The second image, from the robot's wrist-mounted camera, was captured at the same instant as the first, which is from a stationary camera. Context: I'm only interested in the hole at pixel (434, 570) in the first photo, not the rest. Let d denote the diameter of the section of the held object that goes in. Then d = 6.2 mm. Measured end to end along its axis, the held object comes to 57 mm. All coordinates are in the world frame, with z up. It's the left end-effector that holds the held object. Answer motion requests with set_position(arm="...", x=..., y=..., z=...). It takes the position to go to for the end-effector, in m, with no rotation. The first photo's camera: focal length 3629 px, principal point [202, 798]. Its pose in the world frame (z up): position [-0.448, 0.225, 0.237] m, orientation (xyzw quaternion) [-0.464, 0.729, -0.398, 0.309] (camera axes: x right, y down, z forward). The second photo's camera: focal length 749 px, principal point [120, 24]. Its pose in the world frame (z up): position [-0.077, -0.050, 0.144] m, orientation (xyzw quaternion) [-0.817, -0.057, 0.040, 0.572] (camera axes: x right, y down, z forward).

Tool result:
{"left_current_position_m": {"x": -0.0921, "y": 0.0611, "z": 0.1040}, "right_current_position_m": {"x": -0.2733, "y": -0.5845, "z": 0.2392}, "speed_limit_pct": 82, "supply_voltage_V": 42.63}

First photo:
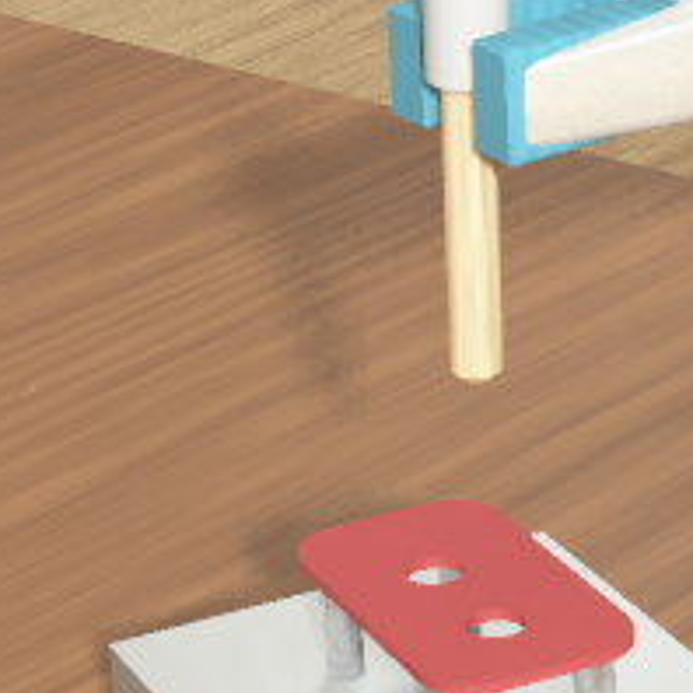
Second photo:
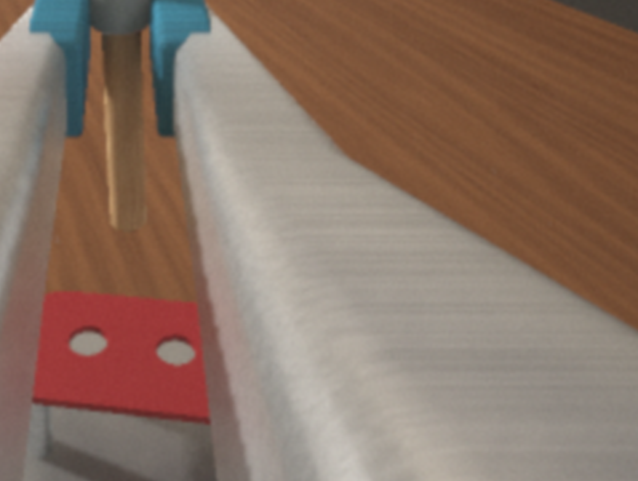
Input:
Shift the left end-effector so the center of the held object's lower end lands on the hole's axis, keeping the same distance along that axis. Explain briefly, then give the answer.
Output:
Now at {"x": -0.0921, "y": 0.0611, "z": 0.1040}
Move by {"x": 0.0086, "y": 0.0029, "z": 0.0000}
x: -0.0921 + 0.0086 = -0.0835
y: 0.0611 + 0.0029 = 0.0640
z: 0.1040 + 0.0000 = 0.1040
Answer: set_position(arm="left", x=-0.0835, y=0.0640, z=0.1040)
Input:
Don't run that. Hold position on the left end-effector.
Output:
set_position(arm="left", x=-0.0921, y=0.0611, z=0.1040)
